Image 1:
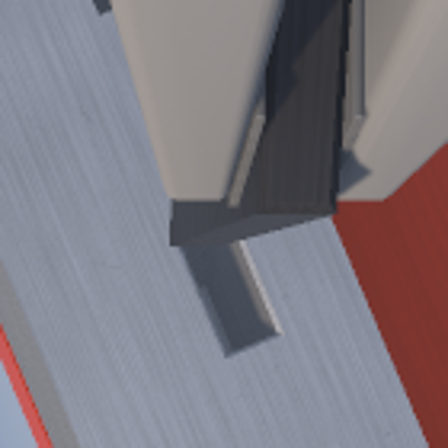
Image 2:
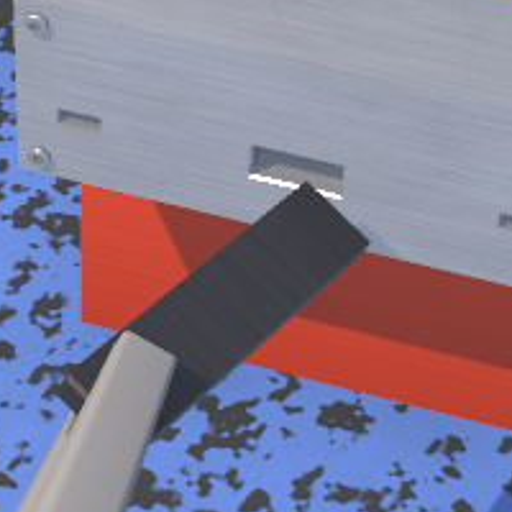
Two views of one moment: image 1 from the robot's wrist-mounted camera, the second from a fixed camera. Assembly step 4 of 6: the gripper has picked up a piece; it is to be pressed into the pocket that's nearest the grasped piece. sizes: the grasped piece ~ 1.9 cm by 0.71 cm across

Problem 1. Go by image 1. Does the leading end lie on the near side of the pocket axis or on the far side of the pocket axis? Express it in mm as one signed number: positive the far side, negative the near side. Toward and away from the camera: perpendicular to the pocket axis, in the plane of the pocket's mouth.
8
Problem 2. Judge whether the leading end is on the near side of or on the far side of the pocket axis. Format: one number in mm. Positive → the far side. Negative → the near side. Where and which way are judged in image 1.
8
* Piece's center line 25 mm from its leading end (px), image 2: [268, 274]
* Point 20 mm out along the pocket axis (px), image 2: [272, 231]
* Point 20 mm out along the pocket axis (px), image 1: [245, 227]
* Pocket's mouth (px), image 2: [296, 172]
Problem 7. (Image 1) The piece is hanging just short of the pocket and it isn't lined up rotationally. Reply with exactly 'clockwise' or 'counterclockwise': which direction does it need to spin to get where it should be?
counterclockwise
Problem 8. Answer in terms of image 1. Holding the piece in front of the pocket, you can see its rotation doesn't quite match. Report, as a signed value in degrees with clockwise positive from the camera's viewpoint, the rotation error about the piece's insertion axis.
+23 degrees
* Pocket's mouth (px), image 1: [227, 281]
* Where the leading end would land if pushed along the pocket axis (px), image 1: [186, 216]
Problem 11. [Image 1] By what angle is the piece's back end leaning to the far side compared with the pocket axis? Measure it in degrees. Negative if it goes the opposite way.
-19
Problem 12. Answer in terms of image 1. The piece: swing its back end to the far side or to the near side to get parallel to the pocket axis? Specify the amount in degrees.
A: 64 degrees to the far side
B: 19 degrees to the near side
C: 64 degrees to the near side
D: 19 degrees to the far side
D
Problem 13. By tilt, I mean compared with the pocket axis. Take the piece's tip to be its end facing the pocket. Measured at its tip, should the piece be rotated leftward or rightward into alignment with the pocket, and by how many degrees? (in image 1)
Rightward, 6°
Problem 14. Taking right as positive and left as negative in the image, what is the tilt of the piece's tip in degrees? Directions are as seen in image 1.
-6°
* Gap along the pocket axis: 14 mm
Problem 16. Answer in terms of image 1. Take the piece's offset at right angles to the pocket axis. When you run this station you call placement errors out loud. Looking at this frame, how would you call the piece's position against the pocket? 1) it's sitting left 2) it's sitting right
1
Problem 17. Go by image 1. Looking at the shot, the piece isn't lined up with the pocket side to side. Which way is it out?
Left
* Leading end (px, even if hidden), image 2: [333, 218]
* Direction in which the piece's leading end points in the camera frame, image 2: [0.54, -0.41, 0.74]
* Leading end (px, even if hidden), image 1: [195, 175]
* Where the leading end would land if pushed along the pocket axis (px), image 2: [349, 178]
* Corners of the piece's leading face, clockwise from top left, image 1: [179, 109], [216, 109], [211, 240], [175, 240]
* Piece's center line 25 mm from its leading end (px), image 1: [218, 158]
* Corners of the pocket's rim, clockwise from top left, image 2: [253, 147], [343, 168], [339, 197], [251, 175]
